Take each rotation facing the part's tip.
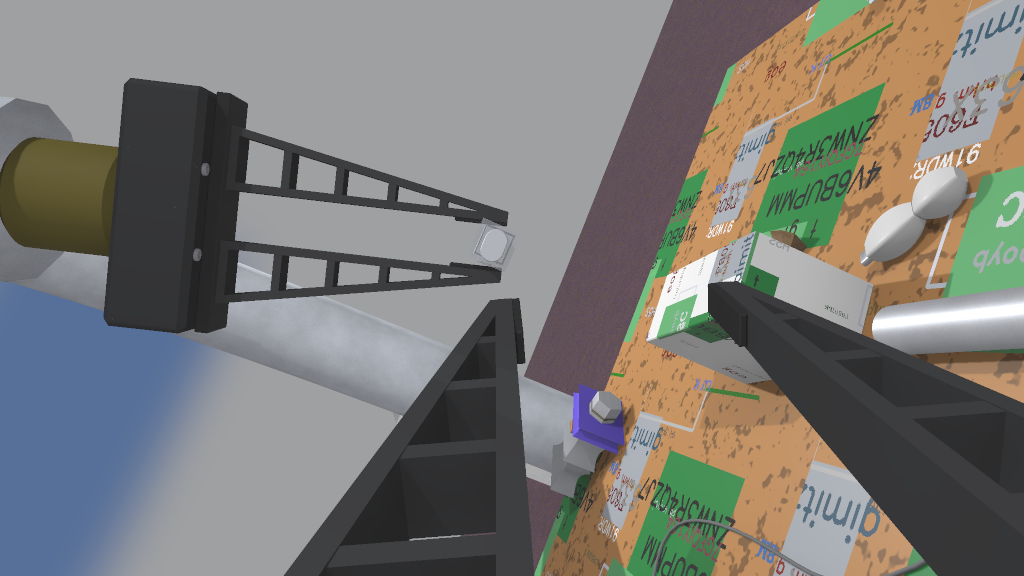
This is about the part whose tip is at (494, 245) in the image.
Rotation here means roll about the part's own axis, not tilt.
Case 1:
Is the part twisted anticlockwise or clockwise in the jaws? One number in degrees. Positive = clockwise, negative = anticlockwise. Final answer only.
17

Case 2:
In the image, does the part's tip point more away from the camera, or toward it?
toward
